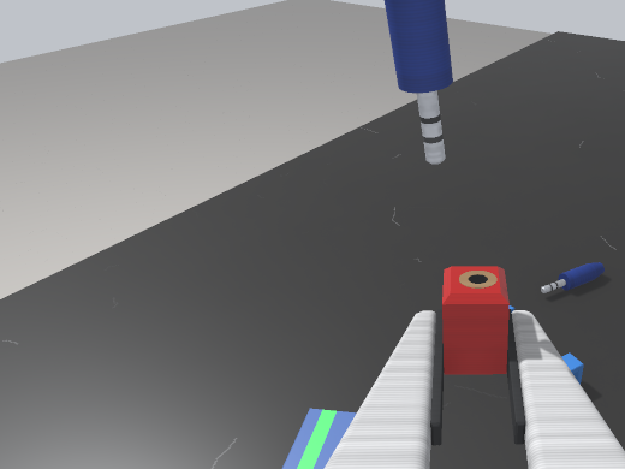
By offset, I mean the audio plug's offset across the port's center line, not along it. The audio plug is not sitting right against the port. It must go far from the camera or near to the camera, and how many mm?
Near to the camera, by 6.3 mm.

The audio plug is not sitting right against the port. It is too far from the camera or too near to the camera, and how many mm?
Too far from the camera, by 6.3 mm.

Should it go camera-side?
Yes.

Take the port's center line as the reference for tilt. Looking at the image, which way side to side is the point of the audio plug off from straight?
Right

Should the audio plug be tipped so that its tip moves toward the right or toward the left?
Its tip should move toward the left.

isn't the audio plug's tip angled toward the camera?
no

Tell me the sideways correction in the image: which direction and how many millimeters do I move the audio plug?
Right, 7.6 mm

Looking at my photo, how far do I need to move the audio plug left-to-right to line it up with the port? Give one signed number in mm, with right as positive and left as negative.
+7.6 mm

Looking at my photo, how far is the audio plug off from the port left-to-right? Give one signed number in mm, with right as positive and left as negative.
-7.6 mm
